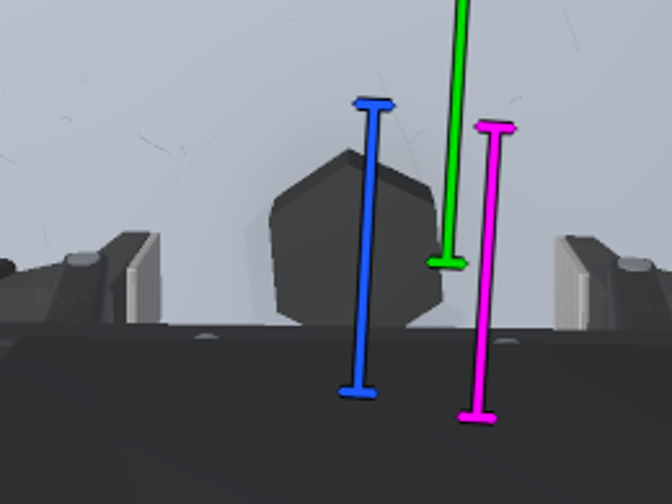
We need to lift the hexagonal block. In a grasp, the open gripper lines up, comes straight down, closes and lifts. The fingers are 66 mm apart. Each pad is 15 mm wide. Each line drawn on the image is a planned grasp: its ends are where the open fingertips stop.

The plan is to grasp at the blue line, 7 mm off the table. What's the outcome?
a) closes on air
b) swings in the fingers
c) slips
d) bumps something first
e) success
e
